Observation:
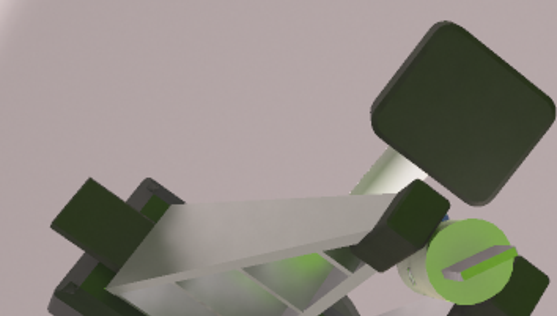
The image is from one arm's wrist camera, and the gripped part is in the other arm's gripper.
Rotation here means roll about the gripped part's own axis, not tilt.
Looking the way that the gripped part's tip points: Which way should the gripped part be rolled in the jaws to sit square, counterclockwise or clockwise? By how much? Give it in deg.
clockwise, 29°
